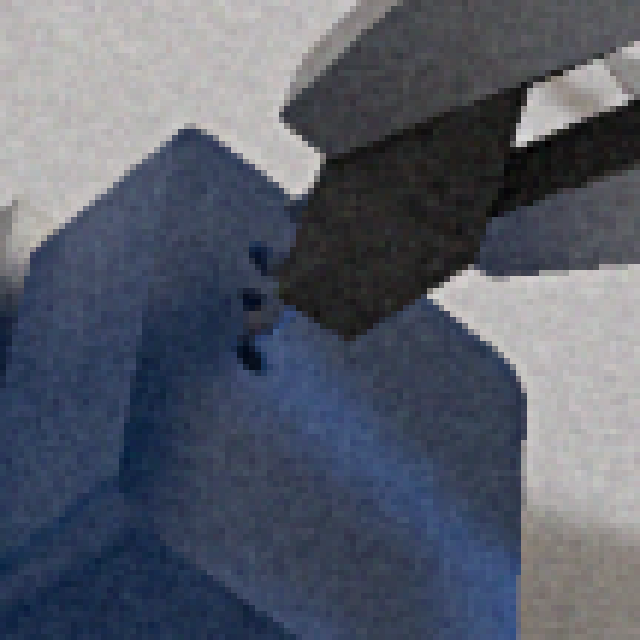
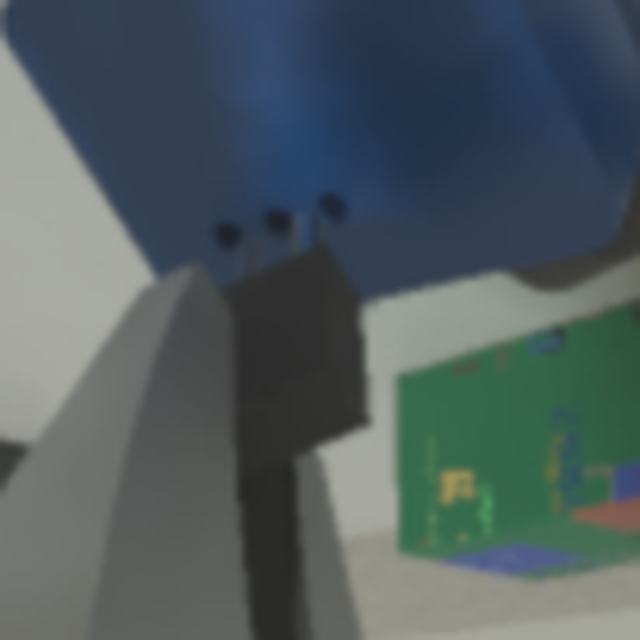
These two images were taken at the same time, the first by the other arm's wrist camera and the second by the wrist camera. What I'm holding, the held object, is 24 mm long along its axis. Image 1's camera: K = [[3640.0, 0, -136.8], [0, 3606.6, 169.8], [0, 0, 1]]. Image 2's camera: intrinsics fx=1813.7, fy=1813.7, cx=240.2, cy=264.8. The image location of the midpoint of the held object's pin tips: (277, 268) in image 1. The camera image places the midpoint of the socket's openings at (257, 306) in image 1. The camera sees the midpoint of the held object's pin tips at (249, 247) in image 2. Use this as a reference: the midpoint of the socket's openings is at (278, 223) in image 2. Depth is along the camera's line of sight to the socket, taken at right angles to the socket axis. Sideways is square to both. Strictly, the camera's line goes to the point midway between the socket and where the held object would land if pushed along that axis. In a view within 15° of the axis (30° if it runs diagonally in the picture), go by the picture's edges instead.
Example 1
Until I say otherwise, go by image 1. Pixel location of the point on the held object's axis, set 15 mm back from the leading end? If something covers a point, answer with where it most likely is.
(397, 188)
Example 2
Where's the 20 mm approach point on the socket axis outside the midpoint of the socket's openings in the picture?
(463, 150)
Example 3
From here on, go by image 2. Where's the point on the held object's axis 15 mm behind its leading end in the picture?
(248, 365)
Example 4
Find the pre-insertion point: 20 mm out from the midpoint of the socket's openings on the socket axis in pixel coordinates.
(185, 383)
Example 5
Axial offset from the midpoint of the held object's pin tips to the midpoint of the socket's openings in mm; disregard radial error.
2.1 mm
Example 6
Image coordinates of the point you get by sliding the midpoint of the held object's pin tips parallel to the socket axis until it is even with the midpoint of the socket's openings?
(258, 232)
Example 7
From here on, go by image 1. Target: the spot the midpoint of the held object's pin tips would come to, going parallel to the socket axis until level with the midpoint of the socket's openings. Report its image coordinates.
(256, 283)
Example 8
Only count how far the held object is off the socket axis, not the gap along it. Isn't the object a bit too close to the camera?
No
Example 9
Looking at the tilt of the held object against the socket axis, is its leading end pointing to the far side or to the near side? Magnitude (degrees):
20° to the far side
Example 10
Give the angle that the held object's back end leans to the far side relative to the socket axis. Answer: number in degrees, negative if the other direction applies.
-20
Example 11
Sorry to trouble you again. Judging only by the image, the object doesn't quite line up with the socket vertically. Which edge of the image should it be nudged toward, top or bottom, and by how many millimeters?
Bottom, 1.3 mm
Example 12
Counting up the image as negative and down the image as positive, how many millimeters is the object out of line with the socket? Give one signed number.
-1.3 mm
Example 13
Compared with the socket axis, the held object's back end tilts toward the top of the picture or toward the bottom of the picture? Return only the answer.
Down
